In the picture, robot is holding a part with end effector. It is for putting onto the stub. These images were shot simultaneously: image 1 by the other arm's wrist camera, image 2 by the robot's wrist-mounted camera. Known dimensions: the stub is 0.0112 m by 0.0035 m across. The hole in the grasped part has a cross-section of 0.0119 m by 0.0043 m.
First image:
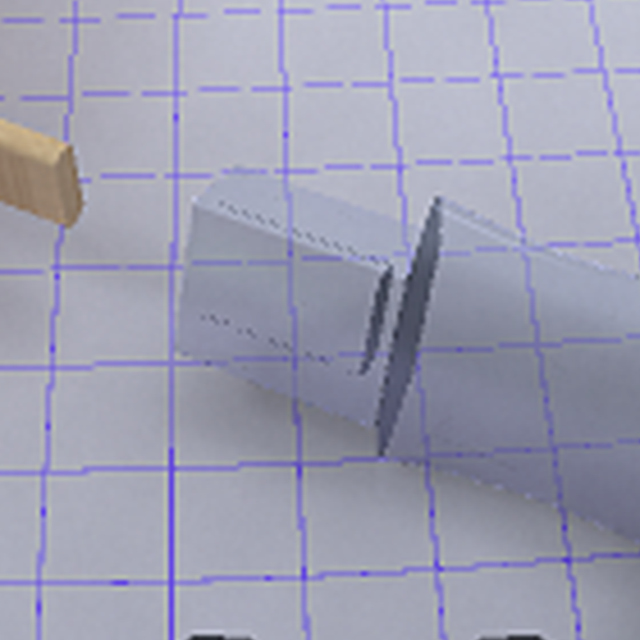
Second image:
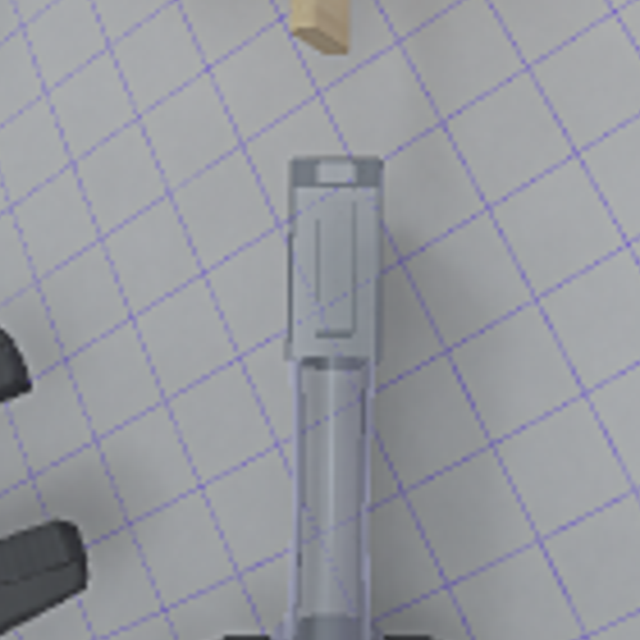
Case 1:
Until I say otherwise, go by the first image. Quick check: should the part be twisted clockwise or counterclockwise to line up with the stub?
counterclockwise

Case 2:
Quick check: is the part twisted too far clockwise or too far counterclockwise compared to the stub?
clockwise

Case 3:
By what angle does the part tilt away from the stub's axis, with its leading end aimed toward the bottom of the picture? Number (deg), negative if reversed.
0

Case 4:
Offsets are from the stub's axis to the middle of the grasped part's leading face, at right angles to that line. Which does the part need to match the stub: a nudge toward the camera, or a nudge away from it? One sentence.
It needs a nudge toward the camera.

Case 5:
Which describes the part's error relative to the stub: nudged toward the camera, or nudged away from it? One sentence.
It's nudged away from the camera.
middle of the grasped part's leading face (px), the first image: [204, 257]
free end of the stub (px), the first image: [69, 187]
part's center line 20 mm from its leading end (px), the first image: [388, 325]
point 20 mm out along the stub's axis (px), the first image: [247, 252]
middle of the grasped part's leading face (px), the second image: [336, 173]
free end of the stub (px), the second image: [320, 42]
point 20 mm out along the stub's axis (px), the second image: [319, 211]
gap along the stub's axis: 14.9 mm
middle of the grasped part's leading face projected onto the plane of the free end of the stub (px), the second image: [336, 51]
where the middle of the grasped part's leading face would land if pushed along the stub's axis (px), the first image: [75, 209]

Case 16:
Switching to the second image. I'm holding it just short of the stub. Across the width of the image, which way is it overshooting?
To the right.

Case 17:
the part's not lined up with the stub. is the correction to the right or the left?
to the left

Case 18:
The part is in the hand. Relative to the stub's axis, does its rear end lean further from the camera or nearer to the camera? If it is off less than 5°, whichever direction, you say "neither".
neither
